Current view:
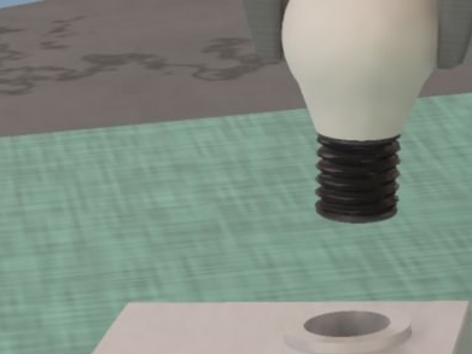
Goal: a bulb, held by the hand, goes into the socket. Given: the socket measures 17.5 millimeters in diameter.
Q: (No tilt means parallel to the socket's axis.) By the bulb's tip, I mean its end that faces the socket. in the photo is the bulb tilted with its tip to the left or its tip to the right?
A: left

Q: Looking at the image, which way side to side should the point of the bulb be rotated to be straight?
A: Right

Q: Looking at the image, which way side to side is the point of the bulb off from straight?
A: Left

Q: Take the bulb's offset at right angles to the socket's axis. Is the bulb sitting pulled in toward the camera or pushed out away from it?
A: Pushed out away from the camera, 5 mm.

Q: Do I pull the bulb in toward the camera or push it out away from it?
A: Pull it in toward the camera, 5 mm.

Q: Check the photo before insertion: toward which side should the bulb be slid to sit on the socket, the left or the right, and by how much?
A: The left, 3 mm
